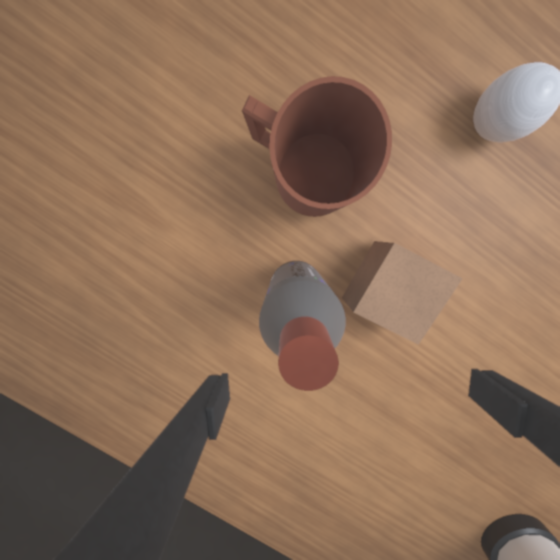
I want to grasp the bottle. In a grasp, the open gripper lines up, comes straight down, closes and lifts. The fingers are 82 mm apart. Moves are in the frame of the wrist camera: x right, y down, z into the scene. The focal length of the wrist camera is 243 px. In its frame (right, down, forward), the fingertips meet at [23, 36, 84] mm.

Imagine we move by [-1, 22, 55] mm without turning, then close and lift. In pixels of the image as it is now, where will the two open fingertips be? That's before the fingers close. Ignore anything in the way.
[248, 381] and [391, 379]

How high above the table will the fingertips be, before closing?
148 mm

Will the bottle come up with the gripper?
No

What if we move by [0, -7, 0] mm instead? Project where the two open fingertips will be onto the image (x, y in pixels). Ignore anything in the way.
[229, 365] and [468, 361]

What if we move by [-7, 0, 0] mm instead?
[210, 385] and [448, 382]

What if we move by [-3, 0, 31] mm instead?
[237, 357] and [411, 354]

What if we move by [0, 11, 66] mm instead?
[251, 357] and [384, 354]

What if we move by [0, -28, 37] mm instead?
[244, 297] and [410, 293]

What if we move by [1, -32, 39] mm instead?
[247, 290] and [409, 285]

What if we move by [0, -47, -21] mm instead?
[213, 242] and [532, 230]
